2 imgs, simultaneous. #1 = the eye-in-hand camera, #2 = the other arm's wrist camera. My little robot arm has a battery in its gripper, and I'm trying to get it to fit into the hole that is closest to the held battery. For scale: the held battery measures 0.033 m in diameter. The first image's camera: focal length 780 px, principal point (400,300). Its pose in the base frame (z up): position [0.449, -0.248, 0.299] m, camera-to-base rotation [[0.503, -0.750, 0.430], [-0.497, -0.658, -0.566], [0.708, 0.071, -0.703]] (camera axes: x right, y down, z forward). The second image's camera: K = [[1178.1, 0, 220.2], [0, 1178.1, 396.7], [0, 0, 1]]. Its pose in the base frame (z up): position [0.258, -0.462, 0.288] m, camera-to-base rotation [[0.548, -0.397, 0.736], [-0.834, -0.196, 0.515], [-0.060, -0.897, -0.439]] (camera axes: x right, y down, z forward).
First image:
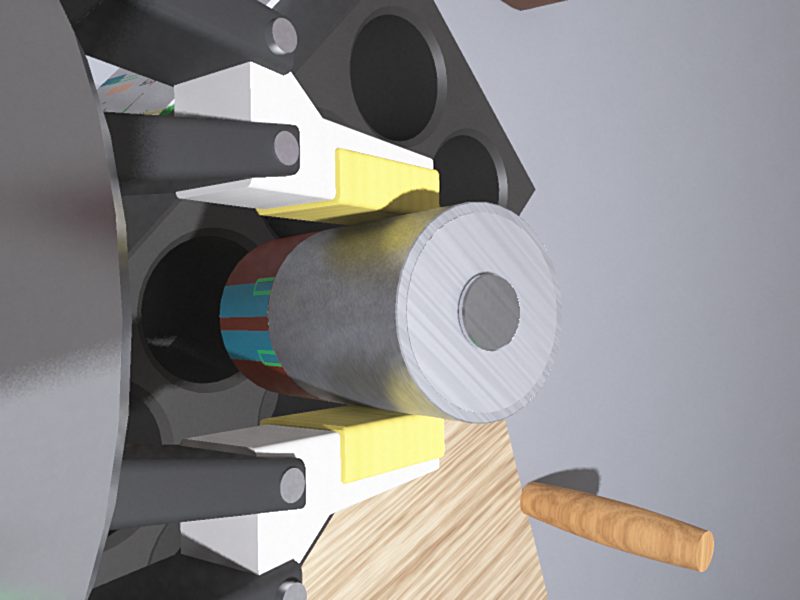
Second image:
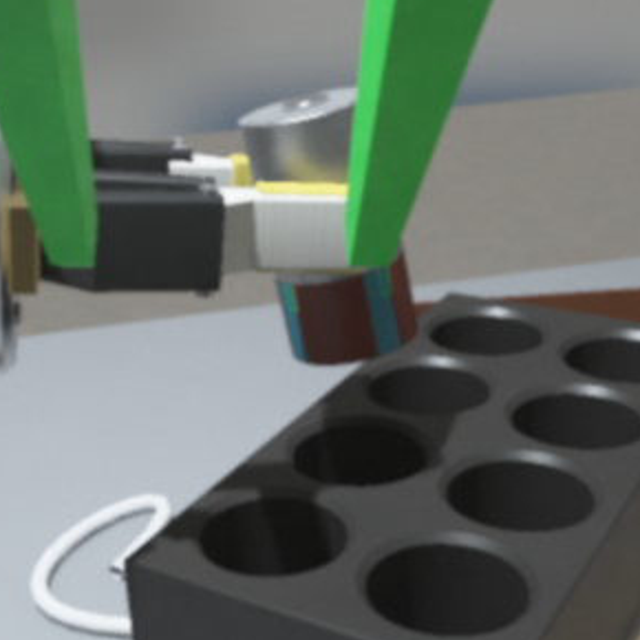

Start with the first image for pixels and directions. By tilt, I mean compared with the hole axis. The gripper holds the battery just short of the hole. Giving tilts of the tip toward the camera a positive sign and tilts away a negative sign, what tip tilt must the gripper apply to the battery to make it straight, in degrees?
+10°
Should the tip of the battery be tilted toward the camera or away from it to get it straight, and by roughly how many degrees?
Toward the camera, 10°
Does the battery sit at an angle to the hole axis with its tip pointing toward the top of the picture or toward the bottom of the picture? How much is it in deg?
Down, 4°
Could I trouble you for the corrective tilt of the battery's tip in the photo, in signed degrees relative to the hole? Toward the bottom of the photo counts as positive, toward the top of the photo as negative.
-4°
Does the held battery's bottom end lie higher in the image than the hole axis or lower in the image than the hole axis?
Higher
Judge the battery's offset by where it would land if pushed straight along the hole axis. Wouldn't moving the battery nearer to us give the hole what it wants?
No
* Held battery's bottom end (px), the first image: (292,316)
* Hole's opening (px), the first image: (215,310)
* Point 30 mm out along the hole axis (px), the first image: (291,322)
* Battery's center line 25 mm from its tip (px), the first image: (356,314)
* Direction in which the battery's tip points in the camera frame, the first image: [-0.58, 0.03, 0.81]
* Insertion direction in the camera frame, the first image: [-0.71, -0.07, 0.70]
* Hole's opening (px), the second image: (358,449)
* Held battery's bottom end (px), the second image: (354,341)
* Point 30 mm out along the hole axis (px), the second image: (357,346)
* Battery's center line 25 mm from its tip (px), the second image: (335,248)
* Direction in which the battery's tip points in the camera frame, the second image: [0.23, 0.90, 0.36]
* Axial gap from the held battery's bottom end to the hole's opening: 31 mm
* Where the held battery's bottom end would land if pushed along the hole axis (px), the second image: (355,447)
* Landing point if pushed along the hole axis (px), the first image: (213,305)
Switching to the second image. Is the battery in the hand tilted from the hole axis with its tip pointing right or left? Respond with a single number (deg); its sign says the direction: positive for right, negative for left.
10
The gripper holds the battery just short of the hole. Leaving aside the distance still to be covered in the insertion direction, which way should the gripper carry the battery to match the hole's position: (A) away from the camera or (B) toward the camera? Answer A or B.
B
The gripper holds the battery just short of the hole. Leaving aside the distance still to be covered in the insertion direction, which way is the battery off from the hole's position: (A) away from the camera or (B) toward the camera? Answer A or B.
A
